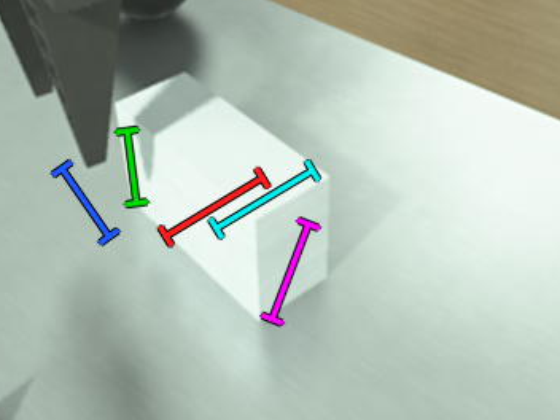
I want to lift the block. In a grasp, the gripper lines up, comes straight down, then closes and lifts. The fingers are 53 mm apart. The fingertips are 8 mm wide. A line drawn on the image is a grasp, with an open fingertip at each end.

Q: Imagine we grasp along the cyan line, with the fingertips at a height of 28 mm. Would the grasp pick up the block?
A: No
